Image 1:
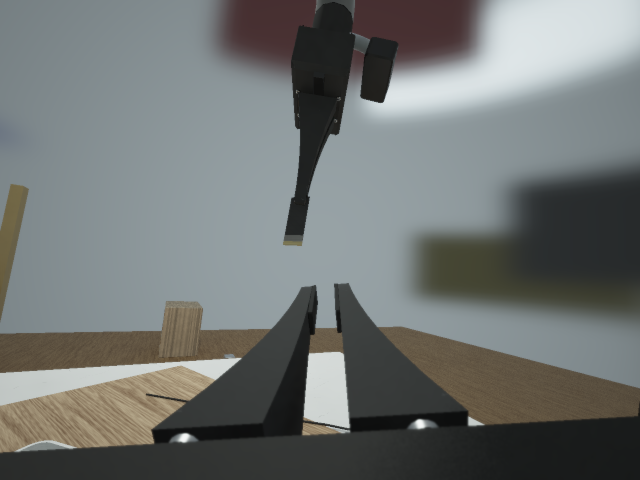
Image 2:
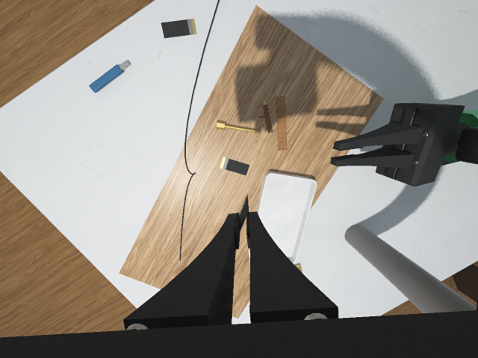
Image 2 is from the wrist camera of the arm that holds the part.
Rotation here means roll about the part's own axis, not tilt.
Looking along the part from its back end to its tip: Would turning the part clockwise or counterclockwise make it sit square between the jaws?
Counterclockwise
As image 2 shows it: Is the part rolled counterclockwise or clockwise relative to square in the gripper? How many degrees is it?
Clockwise, 27°
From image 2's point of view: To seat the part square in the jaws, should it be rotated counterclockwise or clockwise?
Counterclockwise
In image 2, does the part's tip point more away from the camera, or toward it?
Away
